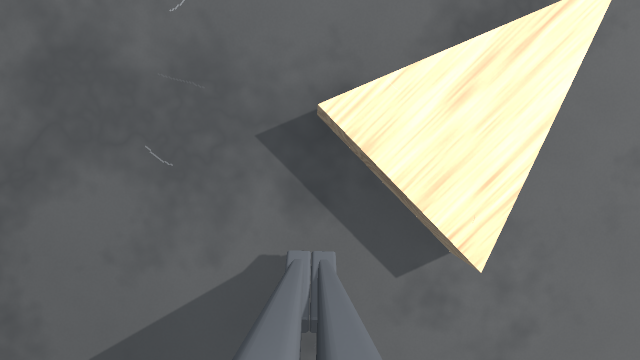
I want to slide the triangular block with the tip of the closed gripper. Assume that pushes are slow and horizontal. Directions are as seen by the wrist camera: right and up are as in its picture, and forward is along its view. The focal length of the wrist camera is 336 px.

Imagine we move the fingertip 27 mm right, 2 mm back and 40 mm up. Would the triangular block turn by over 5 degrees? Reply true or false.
true

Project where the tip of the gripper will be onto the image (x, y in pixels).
(389, 145)

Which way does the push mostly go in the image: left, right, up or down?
up
